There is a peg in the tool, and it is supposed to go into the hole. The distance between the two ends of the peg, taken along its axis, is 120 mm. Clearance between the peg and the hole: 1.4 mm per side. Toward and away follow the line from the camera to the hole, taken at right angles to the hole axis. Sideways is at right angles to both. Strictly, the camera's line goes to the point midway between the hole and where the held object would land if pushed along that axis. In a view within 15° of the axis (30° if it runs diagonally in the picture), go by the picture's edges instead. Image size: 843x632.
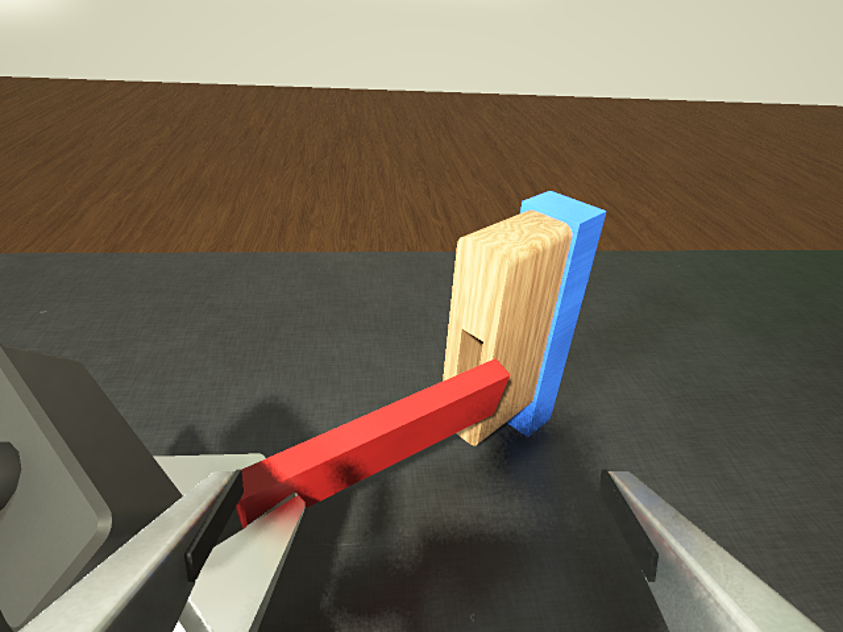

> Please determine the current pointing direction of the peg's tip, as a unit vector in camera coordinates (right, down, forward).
[0.83, -0.30, 0.47]
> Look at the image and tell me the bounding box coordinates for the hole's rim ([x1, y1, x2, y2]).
[455, 328, 483, 394]
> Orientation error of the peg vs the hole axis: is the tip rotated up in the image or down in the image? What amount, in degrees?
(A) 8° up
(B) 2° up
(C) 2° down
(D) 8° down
D
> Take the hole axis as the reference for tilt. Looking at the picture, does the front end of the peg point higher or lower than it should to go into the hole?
lower
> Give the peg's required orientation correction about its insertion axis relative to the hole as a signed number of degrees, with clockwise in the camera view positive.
-12°
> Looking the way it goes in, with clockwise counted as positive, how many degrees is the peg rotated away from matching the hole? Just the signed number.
+12
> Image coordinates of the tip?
(496, 386)
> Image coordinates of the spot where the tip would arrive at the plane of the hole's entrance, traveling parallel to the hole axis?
(500, 383)
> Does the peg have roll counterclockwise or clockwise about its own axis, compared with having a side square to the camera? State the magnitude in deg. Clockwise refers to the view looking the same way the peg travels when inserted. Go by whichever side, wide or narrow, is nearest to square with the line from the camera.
counterclockwise, 26°
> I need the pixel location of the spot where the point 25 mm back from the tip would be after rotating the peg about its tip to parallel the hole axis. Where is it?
(459, 411)
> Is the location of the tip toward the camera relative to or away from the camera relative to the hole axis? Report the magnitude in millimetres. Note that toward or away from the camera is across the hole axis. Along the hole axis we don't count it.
toward, 10.7 mm
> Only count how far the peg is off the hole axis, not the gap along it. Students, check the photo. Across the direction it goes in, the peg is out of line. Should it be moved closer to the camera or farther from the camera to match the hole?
Farther
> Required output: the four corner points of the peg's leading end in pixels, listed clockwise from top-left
(497, 360), (510, 374), (494, 410), (483, 397)
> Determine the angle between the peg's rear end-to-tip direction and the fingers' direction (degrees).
14°
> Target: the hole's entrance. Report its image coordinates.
(468, 362)
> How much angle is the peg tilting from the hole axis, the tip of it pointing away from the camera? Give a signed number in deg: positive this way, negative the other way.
-7
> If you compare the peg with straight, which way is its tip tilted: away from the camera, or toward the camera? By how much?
Toward the camera, 7 degrees
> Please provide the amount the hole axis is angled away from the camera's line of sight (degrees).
51°
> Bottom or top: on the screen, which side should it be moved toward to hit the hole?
top
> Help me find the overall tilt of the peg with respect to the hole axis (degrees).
10°
